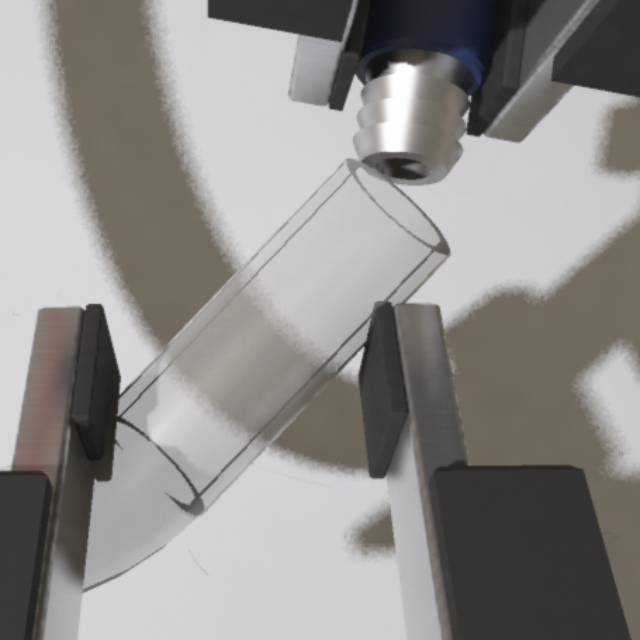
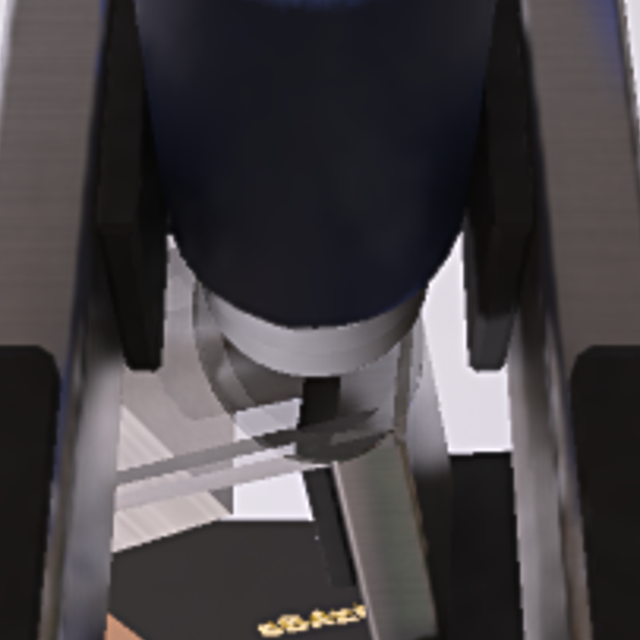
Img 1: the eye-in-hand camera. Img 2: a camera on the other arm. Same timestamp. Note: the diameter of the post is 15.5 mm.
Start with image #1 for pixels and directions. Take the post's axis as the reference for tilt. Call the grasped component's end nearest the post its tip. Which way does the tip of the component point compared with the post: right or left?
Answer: Right
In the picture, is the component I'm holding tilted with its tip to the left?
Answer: No
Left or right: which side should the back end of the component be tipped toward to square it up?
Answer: Right
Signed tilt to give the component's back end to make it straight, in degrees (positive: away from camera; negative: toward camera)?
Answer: -6°
